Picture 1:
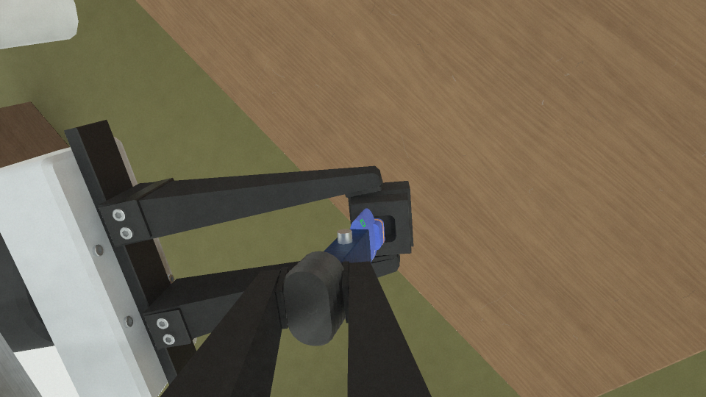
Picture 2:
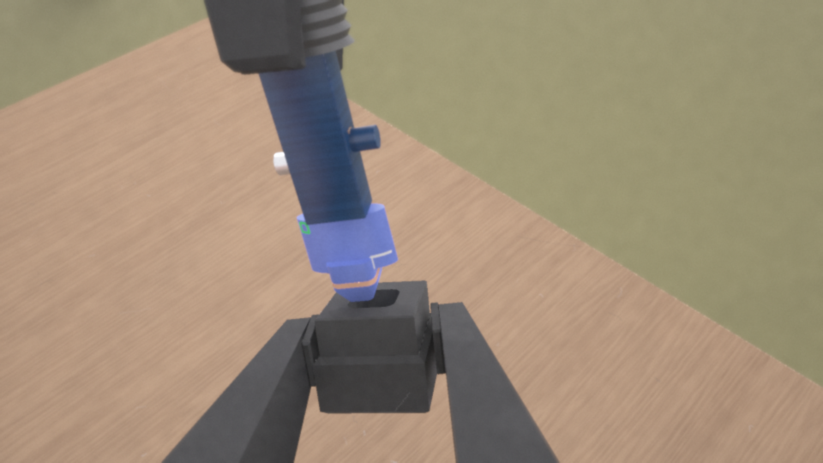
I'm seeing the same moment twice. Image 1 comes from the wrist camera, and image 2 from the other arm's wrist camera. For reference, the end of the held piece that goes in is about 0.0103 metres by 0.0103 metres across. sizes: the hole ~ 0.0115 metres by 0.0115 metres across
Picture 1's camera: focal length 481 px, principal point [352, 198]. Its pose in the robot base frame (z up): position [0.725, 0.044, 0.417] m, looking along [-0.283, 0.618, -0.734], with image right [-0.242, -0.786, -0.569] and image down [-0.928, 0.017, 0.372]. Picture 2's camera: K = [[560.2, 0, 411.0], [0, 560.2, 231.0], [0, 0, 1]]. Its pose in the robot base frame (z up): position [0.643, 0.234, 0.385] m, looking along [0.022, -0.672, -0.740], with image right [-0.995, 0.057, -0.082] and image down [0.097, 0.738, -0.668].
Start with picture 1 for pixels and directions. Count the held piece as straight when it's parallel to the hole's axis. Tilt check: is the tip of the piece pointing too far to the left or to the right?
right
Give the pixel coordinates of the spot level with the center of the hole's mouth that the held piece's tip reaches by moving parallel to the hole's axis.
[374, 225]
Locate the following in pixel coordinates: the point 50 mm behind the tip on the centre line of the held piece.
[331, 280]
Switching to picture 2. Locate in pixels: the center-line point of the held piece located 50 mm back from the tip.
[304, 85]
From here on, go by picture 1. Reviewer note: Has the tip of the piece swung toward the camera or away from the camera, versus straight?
The tip has swung 2° away from the camera.
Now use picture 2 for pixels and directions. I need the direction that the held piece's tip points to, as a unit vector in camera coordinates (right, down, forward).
[0.19, 0.86, 0.47]
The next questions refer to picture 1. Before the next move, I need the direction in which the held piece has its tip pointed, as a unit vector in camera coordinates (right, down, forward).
[0.30, -0.26, 0.92]
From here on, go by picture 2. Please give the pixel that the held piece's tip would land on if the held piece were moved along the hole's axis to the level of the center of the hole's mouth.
[364, 302]
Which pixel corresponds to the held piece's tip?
[362, 293]
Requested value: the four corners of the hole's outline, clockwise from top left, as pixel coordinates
[356, 290], [401, 288], [393, 306], [345, 308]
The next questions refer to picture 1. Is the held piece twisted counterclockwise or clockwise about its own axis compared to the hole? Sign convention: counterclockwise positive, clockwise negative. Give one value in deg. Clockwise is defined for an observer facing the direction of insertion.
0
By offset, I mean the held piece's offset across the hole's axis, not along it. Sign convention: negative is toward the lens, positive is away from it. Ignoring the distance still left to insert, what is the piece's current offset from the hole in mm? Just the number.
-1.7
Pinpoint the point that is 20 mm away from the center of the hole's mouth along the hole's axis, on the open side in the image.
[381, 249]
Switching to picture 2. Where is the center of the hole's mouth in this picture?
[374, 298]
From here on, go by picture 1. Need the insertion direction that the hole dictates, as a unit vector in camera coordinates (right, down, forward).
[0.05, -0.30, 0.95]
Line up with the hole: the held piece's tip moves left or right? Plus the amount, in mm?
Right, 2.8 mm
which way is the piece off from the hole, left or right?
left
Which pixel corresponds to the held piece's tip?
[374, 227]
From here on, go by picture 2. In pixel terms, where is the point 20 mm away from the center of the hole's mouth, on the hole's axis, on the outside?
[364, 218]
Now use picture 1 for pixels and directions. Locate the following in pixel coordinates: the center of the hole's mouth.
[381, 229]
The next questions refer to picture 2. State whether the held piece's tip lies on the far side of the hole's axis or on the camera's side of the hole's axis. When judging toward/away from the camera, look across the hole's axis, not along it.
Camera's side
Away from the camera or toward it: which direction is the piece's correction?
Away from the camera.
